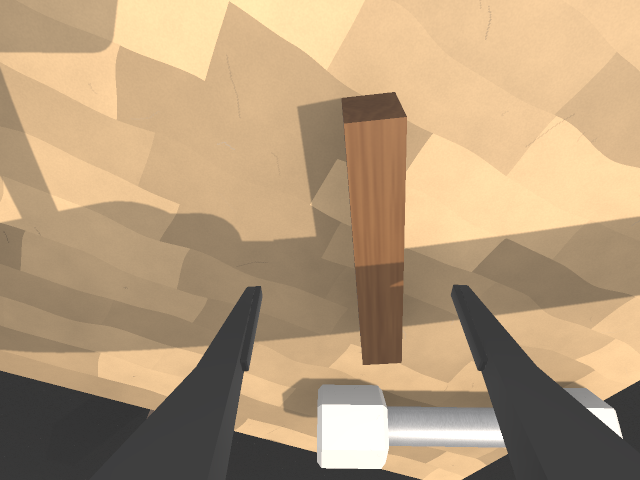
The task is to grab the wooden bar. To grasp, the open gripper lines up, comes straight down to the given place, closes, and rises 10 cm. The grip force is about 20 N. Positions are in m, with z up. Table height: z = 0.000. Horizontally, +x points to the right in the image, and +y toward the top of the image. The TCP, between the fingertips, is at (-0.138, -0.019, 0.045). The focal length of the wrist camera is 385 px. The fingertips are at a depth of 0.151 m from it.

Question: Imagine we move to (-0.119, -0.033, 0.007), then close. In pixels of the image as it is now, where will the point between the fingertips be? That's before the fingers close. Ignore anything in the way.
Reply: (387, 255)

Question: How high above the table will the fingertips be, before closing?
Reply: 0.007 m

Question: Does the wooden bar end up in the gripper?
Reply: Yes
